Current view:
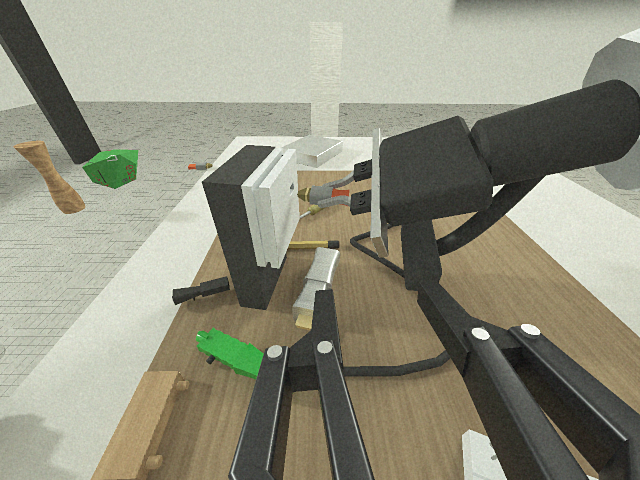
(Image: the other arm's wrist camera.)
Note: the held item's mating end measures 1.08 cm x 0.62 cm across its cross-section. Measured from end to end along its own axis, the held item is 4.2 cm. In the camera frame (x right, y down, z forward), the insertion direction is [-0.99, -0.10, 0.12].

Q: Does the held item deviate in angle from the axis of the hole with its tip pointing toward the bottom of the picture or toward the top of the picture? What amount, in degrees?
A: 0 deg
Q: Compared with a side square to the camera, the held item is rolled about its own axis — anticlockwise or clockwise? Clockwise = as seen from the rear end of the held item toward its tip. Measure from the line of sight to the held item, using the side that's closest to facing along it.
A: Anticlockwise
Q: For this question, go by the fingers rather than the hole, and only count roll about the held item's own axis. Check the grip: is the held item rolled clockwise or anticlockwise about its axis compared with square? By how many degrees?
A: Can't tell exactly from this view: somewhere between 10 deg clockwise and 25 deg anticlockwise. I'd look again from closer, or from another side.
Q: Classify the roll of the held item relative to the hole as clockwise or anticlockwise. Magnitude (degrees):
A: Hard to tell from this view: probably between 2 deg clockwise and 33 deg anticlockwise. I'd look again from closer, or from another side.
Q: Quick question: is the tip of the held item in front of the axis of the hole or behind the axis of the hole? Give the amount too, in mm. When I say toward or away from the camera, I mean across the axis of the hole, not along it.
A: Hard to tell from this view: somewhere between 7 mm in front and 7 mm behind. I'd look again from closer, or from another side.
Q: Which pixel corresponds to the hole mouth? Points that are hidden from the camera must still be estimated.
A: (292, 188)
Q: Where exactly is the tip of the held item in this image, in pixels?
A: (297, 193)
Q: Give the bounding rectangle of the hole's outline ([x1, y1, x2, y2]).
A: [289, 181, 293, 195]
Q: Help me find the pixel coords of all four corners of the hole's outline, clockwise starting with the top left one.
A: (293, 181), (293, 189), (290, 195), (289, 188)
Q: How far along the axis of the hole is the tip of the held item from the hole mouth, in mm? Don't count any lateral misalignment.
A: 5 mm
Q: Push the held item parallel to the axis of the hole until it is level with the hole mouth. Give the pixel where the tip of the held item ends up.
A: (292, 193)
